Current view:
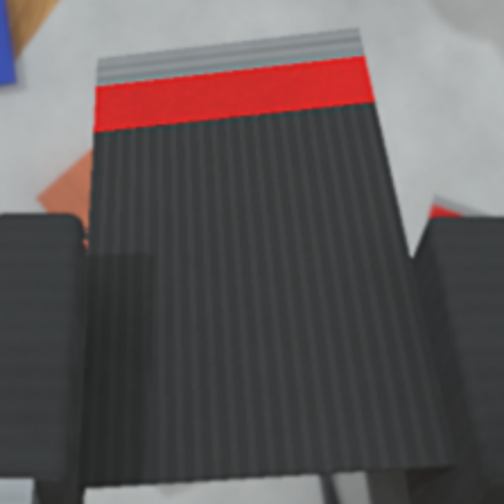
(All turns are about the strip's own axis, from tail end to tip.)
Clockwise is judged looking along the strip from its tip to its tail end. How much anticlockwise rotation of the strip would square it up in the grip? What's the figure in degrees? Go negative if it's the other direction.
+10
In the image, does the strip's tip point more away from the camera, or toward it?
away
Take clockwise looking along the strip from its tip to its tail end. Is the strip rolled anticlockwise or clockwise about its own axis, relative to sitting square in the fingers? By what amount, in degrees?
clockwise, 10°
